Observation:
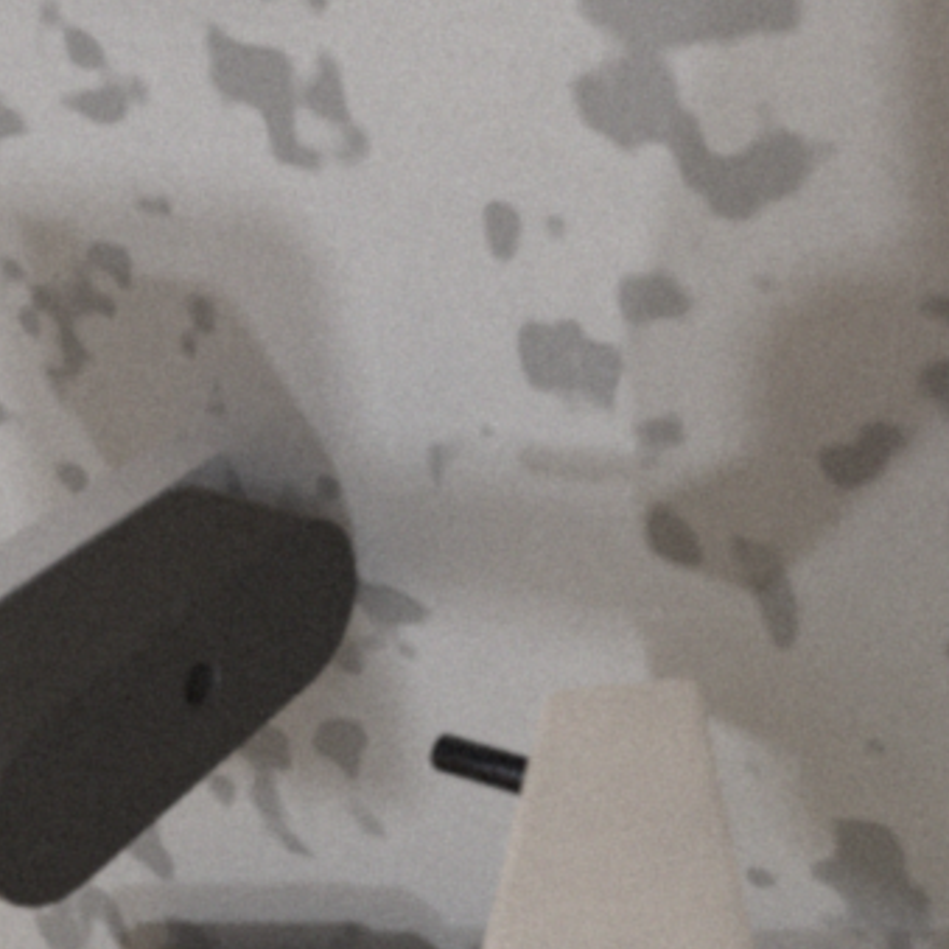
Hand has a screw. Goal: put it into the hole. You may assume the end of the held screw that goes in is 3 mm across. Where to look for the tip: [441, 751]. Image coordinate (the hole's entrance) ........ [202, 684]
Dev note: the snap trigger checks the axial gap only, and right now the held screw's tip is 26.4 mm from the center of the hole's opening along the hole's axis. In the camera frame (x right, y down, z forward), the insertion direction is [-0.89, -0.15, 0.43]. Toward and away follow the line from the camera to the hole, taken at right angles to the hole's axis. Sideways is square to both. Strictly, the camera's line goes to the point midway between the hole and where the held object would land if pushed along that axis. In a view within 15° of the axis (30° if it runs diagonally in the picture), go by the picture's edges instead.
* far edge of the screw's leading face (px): [452, 755]
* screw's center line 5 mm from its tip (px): [492, 766]
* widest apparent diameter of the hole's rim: 48 px
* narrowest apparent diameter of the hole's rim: 28 px
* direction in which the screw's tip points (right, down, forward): [-0.84, -0.09, 0.54]
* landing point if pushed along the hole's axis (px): [175, 668]
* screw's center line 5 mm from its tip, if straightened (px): [496, 769]
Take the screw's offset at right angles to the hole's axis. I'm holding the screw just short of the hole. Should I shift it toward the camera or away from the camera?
I should shift it away from the camera.
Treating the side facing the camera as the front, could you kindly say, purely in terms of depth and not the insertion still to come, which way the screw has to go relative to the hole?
Toward the back
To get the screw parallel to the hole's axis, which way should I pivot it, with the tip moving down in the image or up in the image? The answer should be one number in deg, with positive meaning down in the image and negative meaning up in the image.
-1
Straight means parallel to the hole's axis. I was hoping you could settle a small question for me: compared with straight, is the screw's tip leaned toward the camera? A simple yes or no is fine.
No
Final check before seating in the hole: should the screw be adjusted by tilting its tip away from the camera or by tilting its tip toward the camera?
It should be adjusted by tilting its tip 8° toward the camera.
